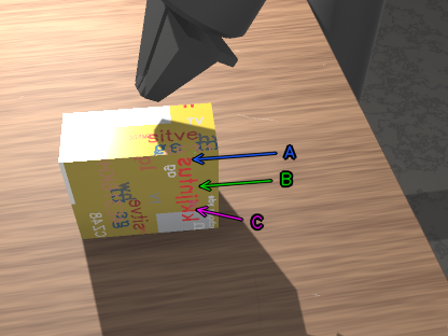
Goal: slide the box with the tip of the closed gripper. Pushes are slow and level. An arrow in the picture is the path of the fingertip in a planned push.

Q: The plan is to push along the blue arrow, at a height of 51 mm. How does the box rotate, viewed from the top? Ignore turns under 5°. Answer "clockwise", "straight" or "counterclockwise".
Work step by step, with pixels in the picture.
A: The push goes from (275, 153) to (193, 159).
In the picture, it goes mostly left.
The center of mass is at (144, 173). Projected to the push's height, it's at (143, 163).
The push's line passes through the center of mass.
Pushing left, through the center of mass, slides it with almost no turn.
Answer: straight
